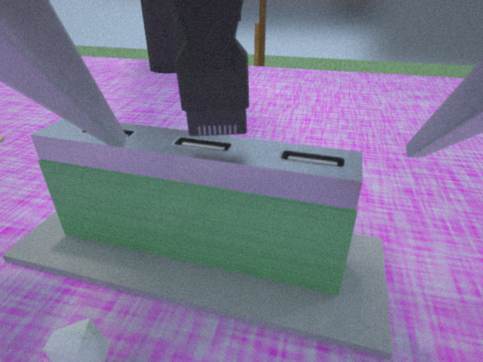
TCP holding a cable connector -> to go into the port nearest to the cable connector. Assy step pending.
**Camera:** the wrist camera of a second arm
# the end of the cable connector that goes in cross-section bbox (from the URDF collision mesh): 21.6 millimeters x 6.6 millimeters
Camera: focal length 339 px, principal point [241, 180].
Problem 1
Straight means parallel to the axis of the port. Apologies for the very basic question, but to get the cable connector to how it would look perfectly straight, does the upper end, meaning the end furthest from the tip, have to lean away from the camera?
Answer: Yes
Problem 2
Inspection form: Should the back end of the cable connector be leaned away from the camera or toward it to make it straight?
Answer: The back end should be leaned 2° away from the camera.
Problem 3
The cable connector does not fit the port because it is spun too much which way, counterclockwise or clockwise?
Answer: counterclockwise
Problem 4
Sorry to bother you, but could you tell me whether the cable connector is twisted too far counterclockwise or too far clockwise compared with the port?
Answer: Counterclockwise
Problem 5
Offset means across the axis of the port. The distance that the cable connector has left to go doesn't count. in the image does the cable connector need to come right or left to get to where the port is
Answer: left
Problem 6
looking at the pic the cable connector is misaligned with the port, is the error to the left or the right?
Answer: to the right
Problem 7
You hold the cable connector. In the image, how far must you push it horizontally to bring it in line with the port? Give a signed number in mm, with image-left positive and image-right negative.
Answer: +6.2 mm
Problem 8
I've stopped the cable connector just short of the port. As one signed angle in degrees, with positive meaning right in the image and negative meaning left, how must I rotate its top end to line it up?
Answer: 2°
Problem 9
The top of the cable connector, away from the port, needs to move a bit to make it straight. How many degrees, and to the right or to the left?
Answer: 2° to the right
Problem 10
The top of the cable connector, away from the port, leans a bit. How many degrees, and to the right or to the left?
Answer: 2° to the left
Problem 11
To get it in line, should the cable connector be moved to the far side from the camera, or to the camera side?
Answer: To the far side from the camera, 2.1 mm.
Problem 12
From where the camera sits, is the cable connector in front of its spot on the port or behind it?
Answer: in front
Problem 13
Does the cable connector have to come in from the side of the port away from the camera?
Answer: No
